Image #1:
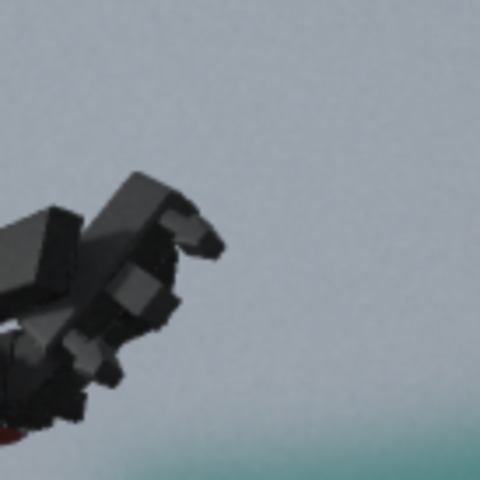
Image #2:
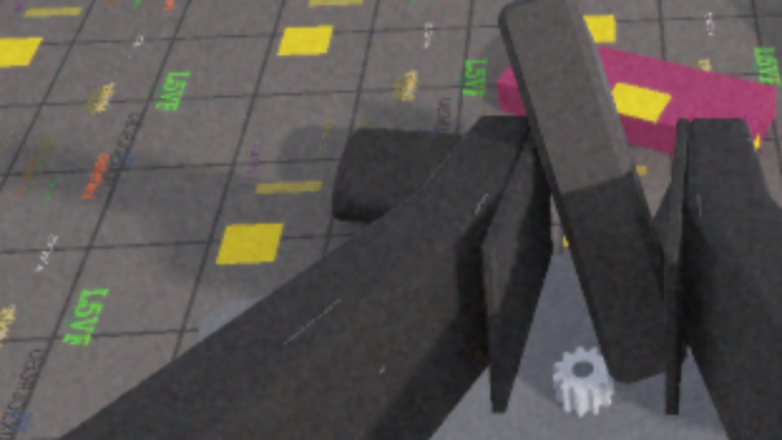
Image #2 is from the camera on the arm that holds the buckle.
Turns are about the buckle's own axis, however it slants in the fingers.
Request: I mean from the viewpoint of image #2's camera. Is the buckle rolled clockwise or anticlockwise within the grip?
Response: Anticlockwise
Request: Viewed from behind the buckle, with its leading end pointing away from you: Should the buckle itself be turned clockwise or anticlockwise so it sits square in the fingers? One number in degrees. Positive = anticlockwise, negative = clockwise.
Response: -19
